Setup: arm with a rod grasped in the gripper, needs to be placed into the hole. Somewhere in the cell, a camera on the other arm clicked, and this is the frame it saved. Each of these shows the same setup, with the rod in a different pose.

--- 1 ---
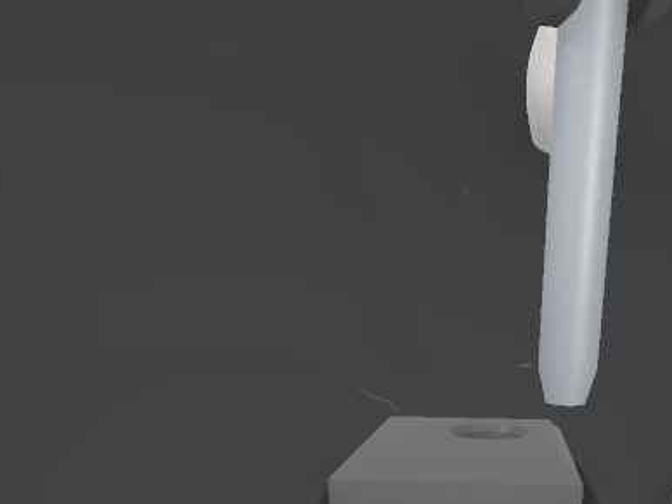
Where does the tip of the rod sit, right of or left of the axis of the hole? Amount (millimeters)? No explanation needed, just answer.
12.2 mm right
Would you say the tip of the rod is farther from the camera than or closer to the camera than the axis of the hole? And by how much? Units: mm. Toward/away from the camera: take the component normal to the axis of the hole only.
22.7 mm farther
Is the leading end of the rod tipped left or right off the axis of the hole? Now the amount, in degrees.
1° left
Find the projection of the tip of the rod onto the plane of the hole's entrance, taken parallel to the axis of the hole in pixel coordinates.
(564, 410)
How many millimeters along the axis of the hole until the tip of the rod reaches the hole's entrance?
1.4 mm

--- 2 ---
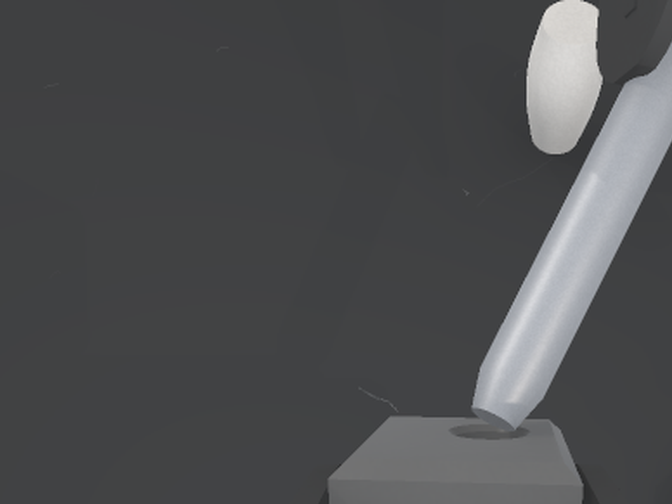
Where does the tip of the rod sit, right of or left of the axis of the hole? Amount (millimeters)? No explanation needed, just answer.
0.5 mm right
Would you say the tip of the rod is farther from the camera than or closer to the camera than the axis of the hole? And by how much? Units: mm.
2.1 mm closer
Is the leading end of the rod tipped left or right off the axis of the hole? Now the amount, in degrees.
25° left
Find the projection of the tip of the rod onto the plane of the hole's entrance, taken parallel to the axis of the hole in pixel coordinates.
(492, 434)
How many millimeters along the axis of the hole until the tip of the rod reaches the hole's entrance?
2.1 mm

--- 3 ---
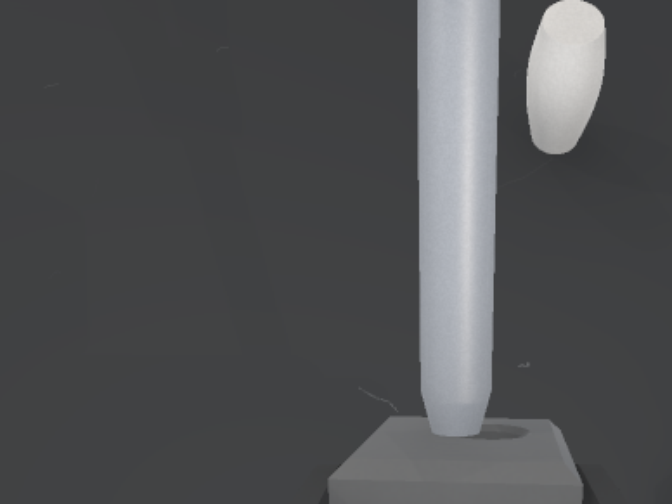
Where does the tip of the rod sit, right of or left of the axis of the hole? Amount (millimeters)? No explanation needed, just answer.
5.0 mm left
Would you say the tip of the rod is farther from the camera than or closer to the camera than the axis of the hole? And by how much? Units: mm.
1.7 mm closer
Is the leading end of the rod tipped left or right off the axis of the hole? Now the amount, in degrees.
0°
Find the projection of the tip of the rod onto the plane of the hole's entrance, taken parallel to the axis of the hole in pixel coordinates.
(455, 433)
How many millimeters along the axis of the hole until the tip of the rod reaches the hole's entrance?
0.2 mm

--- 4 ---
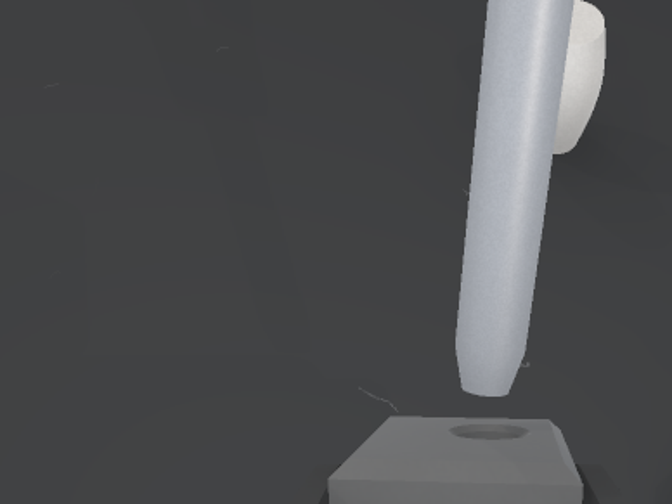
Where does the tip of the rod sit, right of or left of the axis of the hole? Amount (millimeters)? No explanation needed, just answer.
0.8 mm left
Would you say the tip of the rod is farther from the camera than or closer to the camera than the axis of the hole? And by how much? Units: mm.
1.8 mm farther
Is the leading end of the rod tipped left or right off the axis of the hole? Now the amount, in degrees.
5° left
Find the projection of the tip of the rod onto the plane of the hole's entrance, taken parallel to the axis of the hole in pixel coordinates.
(484, 429)
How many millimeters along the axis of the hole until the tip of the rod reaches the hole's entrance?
6.0 mm

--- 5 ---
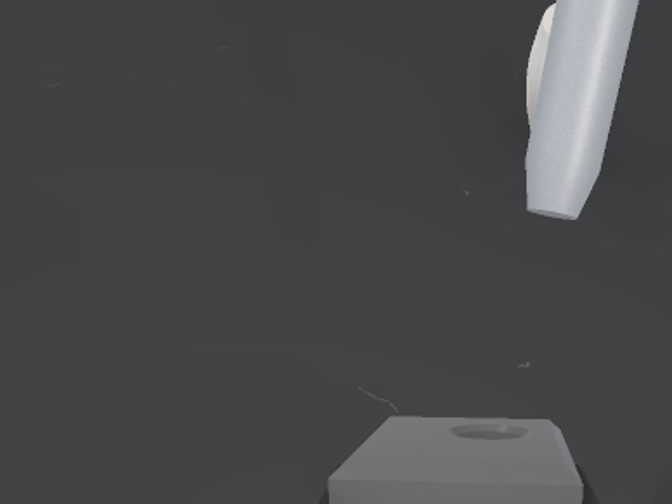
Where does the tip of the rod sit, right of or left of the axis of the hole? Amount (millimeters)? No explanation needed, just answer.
8.1 mm right
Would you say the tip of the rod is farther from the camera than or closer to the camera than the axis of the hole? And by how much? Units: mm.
3.1 mm farther
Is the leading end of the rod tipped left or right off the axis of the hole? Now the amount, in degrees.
10° left
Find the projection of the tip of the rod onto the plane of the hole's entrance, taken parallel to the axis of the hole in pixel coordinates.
(542, 428)
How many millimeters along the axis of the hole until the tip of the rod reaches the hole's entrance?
30.5 mm

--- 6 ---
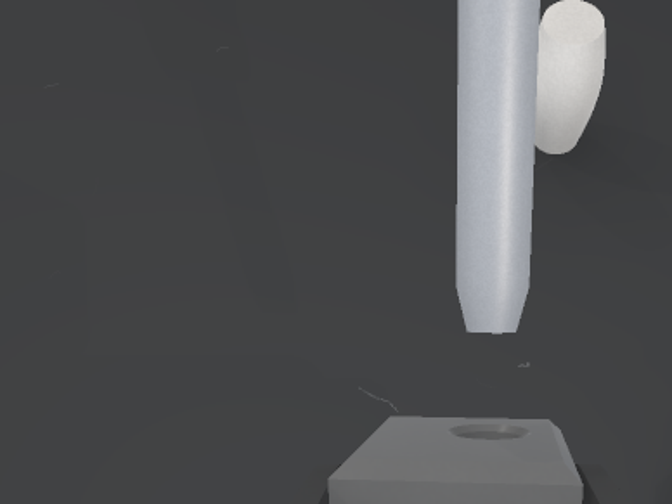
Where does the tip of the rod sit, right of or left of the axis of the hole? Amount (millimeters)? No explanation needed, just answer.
0.0 mm
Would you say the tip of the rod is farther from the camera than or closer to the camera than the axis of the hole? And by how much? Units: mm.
0.0 mm
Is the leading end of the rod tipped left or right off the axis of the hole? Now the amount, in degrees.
0°
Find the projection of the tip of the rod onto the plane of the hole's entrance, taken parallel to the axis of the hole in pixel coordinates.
(489, 431)
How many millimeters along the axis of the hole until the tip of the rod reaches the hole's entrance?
14.6 mm

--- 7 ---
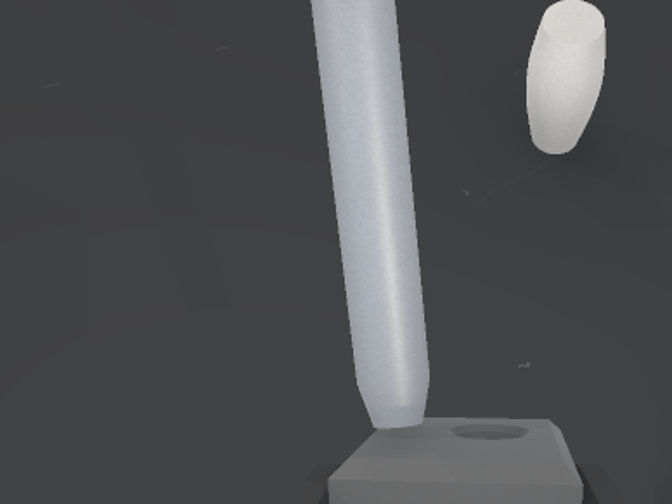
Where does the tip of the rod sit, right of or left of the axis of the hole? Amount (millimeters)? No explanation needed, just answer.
13.4 mm left
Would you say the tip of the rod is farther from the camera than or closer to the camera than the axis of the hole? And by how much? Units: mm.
4.1 mm closer
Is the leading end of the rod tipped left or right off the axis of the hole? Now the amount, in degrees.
5° right
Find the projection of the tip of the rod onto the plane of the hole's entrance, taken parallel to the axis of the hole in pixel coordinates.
(398, 436)
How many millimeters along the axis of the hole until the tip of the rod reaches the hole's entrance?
1.7 mm

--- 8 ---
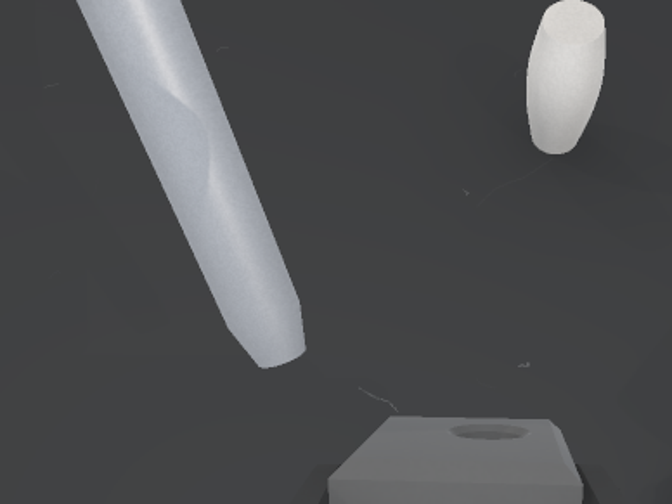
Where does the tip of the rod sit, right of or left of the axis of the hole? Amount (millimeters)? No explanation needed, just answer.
30.0 mm left
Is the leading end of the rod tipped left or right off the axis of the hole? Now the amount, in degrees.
17° right
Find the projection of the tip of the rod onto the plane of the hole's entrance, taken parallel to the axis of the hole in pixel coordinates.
(287, 433)
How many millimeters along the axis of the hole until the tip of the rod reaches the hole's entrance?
11.0 mm
